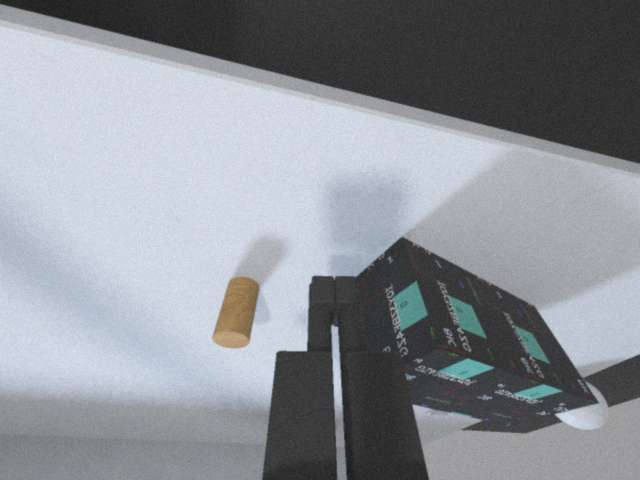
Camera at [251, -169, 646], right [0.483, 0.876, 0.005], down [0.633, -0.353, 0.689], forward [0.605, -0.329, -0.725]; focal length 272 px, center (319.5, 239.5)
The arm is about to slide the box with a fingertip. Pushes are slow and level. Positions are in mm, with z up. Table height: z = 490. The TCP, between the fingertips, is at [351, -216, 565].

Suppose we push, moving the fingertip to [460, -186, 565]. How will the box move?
It slides along with almost no turn.

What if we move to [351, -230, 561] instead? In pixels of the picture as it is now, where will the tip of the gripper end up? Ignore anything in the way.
[309, 290]

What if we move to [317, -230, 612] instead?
[249, 368]
